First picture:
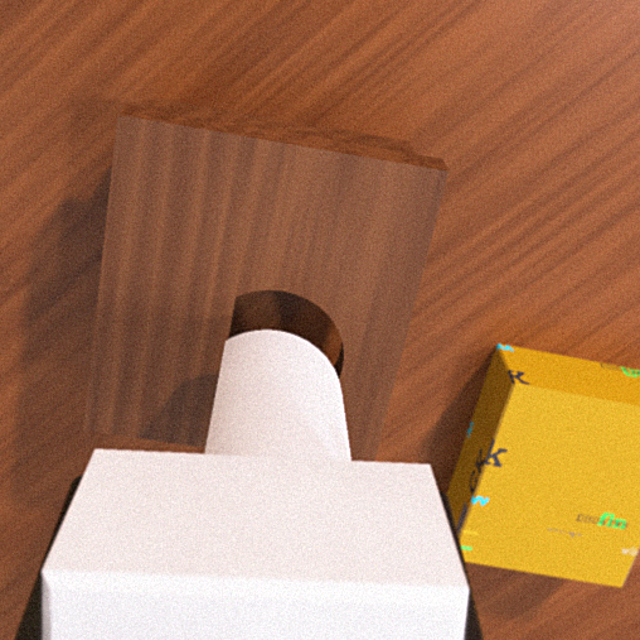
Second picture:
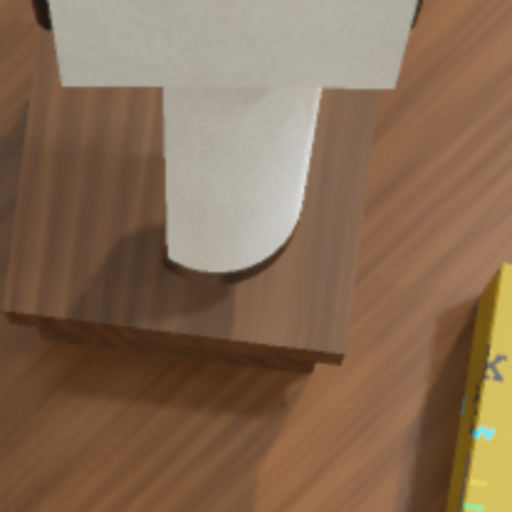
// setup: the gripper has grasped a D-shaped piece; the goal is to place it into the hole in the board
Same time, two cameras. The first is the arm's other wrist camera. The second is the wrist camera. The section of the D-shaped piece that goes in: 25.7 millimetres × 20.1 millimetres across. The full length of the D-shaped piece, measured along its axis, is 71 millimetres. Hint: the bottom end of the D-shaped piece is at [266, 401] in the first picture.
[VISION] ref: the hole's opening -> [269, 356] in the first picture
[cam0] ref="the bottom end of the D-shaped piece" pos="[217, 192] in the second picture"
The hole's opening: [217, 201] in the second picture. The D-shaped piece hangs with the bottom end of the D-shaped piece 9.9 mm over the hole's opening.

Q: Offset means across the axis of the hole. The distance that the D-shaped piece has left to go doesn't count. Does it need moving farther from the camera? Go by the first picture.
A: No.
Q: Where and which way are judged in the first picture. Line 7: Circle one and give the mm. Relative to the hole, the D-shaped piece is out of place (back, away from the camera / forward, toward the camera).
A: Back, away from the camera, 2.7 mm
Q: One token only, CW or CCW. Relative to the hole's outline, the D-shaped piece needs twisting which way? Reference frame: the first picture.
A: CW
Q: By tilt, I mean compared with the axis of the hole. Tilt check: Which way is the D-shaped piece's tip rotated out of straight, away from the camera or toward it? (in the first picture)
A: The tip is rotated 9° away from the camera.
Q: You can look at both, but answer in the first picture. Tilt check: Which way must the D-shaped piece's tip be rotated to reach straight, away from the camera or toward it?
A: The tip must be rotated 9° toward the camera.
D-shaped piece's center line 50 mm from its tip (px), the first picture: [255, 602]
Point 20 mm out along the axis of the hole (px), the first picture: [266, 424]
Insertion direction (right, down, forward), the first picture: [0.00, -0.35, 0.94]
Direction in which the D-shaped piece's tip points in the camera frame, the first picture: [-0.01, -0.21, 0.98]
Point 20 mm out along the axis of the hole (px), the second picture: [220, 144]
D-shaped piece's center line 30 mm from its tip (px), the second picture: [223, 60]
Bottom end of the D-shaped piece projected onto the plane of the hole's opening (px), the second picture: [215, 218]
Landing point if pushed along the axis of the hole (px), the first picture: [268, 369]
